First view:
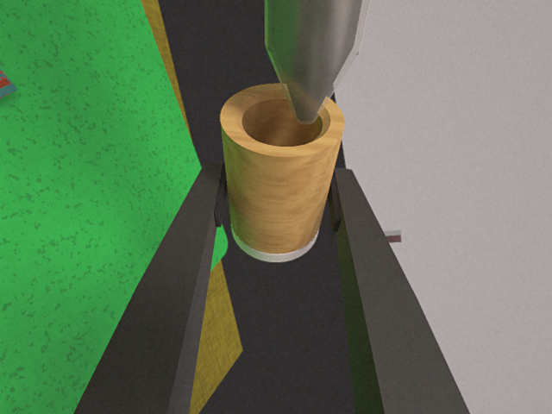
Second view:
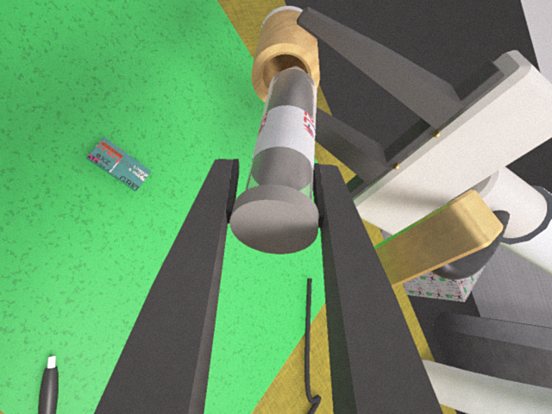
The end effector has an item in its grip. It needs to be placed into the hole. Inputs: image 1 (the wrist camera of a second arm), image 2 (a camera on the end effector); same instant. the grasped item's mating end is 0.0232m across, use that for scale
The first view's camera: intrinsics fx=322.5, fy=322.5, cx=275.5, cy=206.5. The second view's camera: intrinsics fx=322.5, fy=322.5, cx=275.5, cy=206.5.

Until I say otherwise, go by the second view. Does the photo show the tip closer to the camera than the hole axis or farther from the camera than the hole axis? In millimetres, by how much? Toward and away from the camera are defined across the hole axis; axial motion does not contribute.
4 mm closer
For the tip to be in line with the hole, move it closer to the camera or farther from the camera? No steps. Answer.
Farther
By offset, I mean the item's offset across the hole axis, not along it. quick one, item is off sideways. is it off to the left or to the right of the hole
to the right
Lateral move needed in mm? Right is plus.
-5 mm
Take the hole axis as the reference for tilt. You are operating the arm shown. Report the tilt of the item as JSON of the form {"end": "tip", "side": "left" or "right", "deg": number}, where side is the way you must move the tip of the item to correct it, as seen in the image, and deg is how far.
{"end": "tip", "side": "left", "deg": 3.0}
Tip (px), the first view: (305, 119)
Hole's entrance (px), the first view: (282, 115)
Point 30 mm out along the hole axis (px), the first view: (290, 1)
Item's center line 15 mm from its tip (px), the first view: (310, 67)
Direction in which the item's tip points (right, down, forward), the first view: [-0.02, 0.67, 0.74]
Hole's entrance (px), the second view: (285, 78)
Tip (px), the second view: (295, 71)
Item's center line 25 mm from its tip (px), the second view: (292, 96)
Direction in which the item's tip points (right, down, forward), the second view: [0.11, -0.75, 0.65]
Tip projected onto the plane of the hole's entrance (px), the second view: (295, 71)
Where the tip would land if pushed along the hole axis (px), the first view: (305, 121)
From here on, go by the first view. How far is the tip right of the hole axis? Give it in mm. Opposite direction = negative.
7
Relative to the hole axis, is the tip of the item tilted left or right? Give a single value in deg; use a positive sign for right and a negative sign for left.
1.8
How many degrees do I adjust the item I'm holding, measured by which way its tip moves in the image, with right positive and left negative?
-1.8°
